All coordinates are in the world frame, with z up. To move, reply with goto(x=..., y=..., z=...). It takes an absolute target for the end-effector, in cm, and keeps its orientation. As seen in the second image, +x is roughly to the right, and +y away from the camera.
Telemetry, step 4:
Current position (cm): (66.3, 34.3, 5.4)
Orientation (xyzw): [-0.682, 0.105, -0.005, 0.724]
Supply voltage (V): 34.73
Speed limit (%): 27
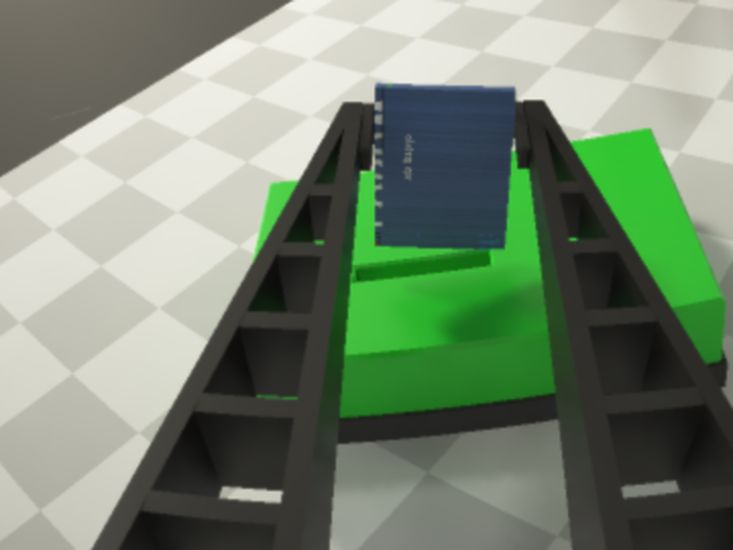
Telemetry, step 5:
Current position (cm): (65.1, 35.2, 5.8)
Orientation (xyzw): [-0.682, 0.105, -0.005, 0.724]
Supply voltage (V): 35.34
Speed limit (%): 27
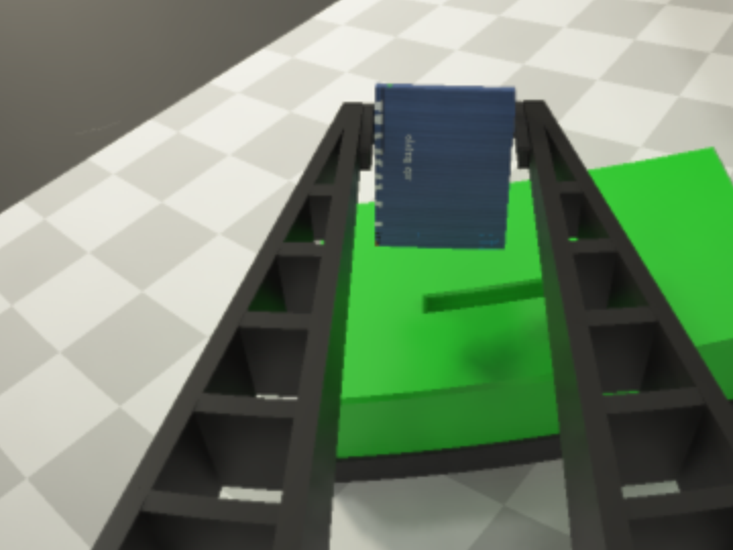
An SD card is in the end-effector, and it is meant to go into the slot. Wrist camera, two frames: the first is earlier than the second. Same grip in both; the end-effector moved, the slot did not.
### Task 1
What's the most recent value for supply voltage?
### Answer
35.34 V
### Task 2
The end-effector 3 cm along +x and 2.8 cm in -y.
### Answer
goto(x=68.1, y=32.4, z=5.8)
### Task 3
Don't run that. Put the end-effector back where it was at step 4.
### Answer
goto(x=66.3, y=34.3, z=5.4)
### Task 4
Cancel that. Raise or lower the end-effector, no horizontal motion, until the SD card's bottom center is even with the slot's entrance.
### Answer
goto(x=65.1, y=35.2, z=4.9)
